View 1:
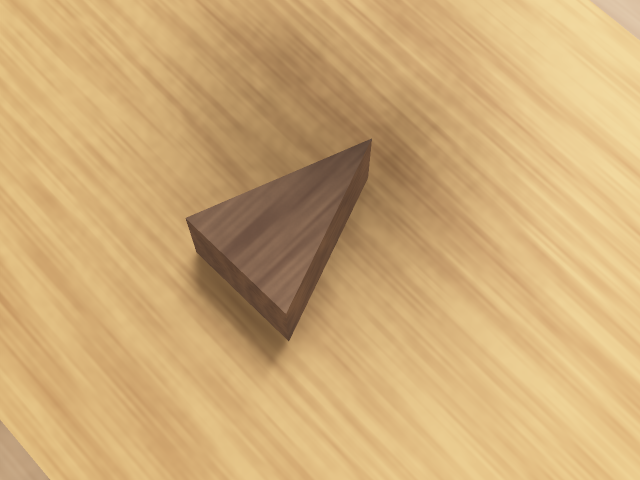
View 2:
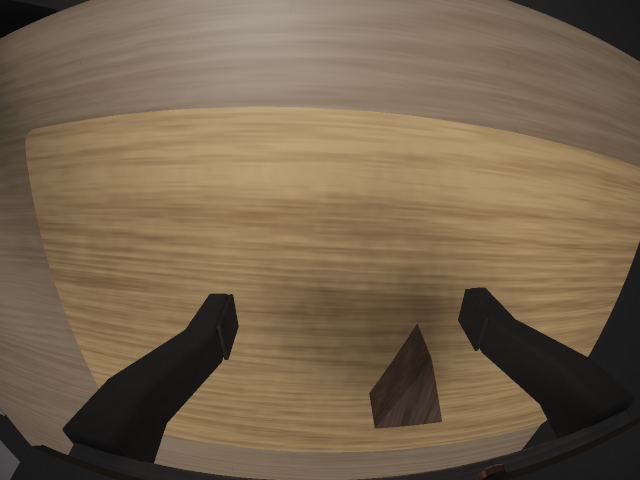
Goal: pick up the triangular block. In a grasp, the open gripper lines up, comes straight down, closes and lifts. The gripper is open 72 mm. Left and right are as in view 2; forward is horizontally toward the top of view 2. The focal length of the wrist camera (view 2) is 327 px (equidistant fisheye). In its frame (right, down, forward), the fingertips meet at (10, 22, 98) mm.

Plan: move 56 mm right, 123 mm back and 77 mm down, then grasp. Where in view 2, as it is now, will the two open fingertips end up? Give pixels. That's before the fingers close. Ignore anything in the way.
(360, 385) and (453, 376)

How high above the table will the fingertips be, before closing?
15 mm

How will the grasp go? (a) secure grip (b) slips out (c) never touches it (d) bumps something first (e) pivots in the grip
a
